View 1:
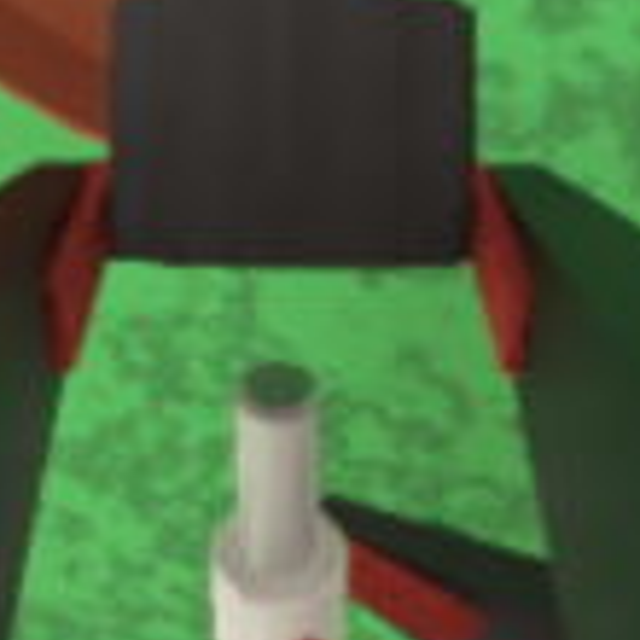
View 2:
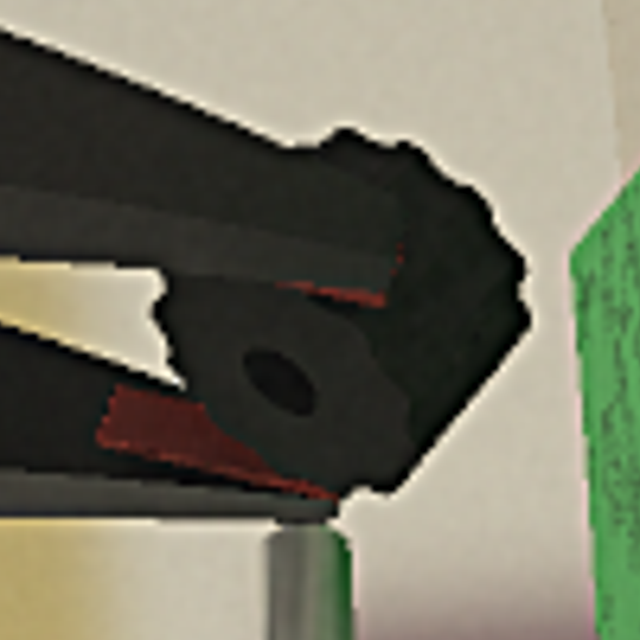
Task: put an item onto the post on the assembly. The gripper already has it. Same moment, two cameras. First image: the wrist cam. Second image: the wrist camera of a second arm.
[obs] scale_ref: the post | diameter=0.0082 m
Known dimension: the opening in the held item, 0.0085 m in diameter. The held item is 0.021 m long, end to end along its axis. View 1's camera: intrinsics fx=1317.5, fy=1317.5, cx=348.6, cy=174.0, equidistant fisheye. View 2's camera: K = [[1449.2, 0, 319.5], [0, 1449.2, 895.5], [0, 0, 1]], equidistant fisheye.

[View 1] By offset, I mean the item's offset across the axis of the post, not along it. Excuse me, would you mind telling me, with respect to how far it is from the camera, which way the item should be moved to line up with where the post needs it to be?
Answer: Farther from the camera

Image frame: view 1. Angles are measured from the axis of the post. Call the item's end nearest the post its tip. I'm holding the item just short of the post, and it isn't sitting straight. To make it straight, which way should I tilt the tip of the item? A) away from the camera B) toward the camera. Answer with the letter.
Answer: A

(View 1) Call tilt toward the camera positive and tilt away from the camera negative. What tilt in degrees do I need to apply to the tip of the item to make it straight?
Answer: -36.6°

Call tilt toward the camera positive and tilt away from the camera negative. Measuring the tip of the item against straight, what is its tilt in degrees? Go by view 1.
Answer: +36.6°

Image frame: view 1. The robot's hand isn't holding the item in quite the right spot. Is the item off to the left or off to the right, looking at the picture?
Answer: It's off to the right.

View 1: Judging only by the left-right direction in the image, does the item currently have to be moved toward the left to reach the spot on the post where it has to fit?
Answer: Yes

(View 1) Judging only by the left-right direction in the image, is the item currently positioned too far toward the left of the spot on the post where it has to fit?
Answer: No
